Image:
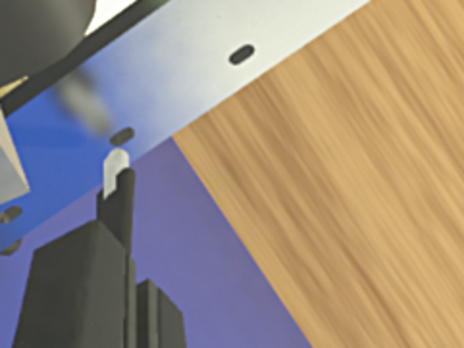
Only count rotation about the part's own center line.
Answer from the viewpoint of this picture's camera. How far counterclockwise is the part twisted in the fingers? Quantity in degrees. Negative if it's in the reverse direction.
16.7
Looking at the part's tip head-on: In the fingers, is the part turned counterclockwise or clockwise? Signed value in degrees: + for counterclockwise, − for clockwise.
-16.7
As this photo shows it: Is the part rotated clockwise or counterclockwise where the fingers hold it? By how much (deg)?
Counterclockwise, 16.7 degrees
